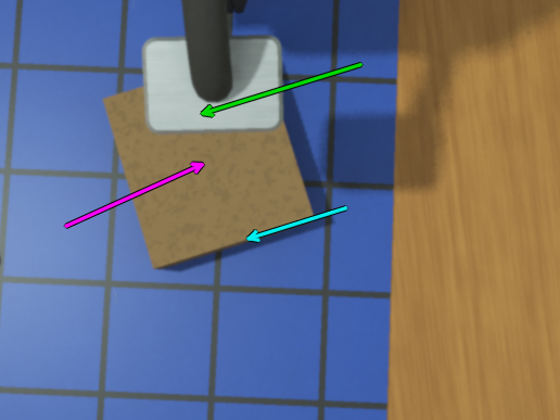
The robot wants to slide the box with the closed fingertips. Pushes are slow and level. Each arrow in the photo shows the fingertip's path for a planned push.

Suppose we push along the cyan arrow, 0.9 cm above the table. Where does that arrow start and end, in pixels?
From (345, 208) to (248, 238)

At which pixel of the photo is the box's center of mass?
(209, 161)

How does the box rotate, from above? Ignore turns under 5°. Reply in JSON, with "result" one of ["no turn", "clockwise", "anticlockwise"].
{"result": "clockwise"}
